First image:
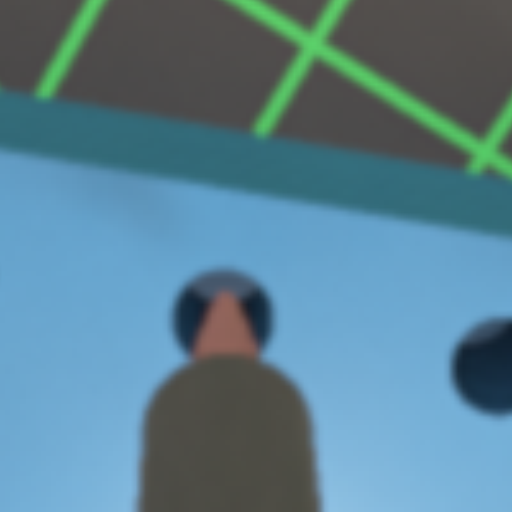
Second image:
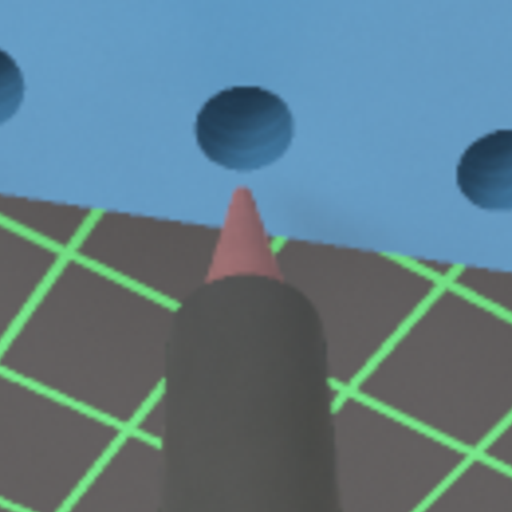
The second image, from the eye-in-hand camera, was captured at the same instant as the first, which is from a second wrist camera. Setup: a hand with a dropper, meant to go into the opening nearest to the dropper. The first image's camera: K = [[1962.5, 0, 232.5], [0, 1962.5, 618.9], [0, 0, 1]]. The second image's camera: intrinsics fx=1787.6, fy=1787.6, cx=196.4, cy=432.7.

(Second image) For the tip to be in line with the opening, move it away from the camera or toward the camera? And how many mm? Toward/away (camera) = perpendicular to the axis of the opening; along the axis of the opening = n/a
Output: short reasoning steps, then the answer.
The second image: tip at (242, 194), opening at (244, 129)
The first image: tip at (225, 301), opening at (223, 320)
Let g be the gap along the axis, d the offset away from the second image's camera, and s the offset to the right in the second image
s ≈ -0.4 mm
In the second image it looks 6.0 mm out along the axis: 0.53 g + 0.85 d = 6.0
In the first image it looks -1.6 mm out along the axis: 0.25 g - 0.96 d + 0.07 s = -1.6
Solving: g = 6.1 mm, d = 3.2 mm
Final answer: toward, 3.2 mm
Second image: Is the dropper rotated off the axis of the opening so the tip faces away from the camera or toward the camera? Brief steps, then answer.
Tip at (242, 194)
30 mm back along its center line: (246, 366)
If it were straight, that would be at (248, 404)
The difference has a component of 36.4 px toward the camera
At about 9.5 px/mm, that's 36.4 / 9.5 = 3.8 mm
Its rear end leans asin(3.8 / 30) = 7° that way, so its tip points away from the camera
Final answer: away
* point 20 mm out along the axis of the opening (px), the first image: (222, 383)
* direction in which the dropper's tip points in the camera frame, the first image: [-0.01, -0.51, 0.86]
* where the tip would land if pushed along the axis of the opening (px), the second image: (241, 158)
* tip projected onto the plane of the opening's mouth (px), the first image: (225, 284)
